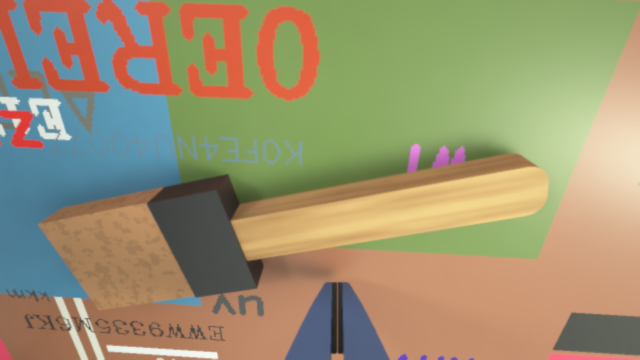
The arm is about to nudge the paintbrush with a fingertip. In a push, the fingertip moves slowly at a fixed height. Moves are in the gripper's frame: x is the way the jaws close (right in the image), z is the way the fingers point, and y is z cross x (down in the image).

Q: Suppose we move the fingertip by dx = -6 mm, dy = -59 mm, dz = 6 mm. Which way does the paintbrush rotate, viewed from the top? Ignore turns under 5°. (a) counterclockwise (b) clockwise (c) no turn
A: a
